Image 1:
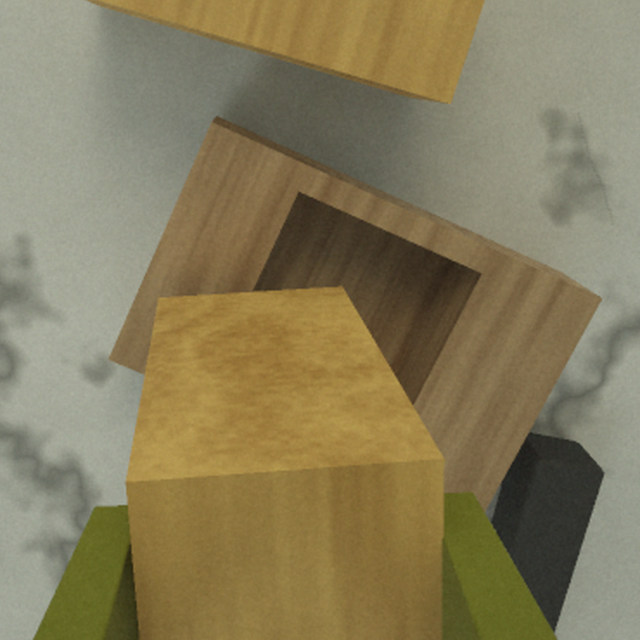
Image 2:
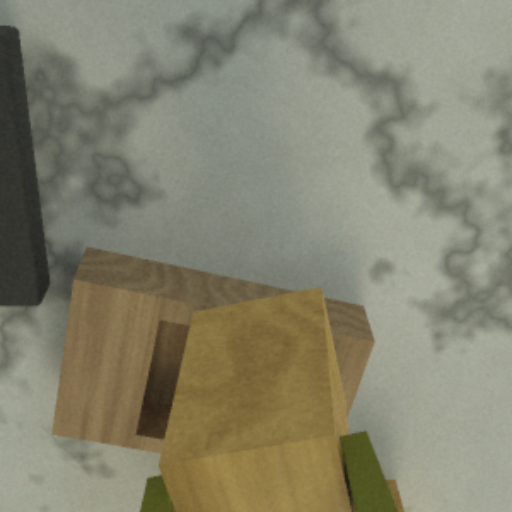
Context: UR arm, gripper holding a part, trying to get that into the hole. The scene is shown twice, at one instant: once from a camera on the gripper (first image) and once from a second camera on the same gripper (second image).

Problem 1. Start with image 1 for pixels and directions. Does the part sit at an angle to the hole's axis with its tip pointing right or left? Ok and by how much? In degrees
Left, 3°
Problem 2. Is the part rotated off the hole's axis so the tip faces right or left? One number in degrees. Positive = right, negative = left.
-3
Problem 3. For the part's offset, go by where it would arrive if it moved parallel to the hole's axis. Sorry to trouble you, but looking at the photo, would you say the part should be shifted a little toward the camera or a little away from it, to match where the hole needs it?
toward
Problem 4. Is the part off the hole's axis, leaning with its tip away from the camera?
No
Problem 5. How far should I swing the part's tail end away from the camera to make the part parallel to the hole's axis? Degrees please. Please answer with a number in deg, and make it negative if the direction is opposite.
-2
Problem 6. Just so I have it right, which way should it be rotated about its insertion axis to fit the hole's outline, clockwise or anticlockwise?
Clockwise
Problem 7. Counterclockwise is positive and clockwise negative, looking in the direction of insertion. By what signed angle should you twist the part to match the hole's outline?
-27°
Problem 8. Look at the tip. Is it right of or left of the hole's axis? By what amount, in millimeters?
Left, 19.8 mm
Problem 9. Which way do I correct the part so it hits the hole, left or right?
right
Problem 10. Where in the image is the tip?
x=255, y=378
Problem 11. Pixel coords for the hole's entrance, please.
x=347, y=322
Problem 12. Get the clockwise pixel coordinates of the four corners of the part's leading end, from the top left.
x=158, y=297, x=342, y=286, x=345, y=453, x=171, y=466
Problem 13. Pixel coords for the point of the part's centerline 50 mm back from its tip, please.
x=277, y=519
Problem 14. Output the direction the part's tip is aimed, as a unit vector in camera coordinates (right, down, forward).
[-0.07, -0.23, 0.97]
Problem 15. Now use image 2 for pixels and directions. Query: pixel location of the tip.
x=271, y=355
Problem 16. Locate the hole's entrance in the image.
x=215, y=392
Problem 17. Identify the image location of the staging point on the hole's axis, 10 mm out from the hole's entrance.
x=214, y=411
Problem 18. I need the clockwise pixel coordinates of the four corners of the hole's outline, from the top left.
x=159, y=319, x=298, y=347, x=264, y=457, x=135, y=434
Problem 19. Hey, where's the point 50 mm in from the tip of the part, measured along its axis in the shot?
x=267, y=464
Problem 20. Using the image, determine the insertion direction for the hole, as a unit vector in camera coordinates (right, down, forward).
[-0.04, -0.52, 0.85]
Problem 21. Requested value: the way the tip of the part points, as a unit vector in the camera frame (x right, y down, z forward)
[0.02, -0.51, 0.86]
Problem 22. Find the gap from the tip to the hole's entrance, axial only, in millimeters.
2.8 mm
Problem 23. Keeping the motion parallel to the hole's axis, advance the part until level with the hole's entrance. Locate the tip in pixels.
x=270, y=350
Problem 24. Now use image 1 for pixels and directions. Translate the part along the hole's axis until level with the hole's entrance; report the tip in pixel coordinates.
x=255, y=372
